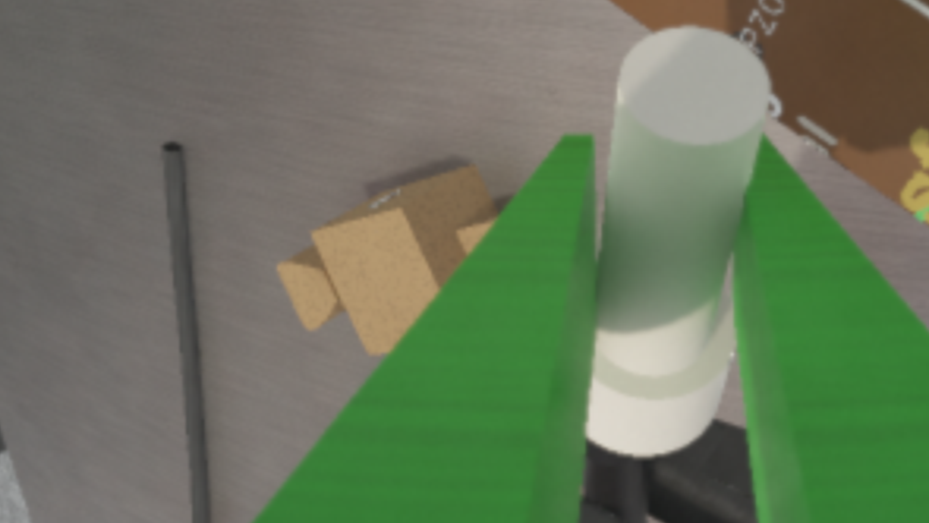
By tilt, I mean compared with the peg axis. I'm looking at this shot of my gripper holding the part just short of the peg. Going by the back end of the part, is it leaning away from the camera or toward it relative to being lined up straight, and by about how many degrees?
Toward the camera, 4°

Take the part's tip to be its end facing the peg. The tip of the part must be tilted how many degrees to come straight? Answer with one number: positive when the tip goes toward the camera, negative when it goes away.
+4°

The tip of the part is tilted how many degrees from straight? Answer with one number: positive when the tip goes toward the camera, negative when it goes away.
-4°

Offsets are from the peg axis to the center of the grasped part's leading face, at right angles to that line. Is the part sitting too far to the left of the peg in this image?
No

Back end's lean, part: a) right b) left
a

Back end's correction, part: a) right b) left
b

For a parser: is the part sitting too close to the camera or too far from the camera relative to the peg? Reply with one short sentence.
It is too close to the camera.

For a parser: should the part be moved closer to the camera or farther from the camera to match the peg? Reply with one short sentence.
It should be moved farther from the camera.

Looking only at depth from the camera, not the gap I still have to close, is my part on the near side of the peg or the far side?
It's on the near side.
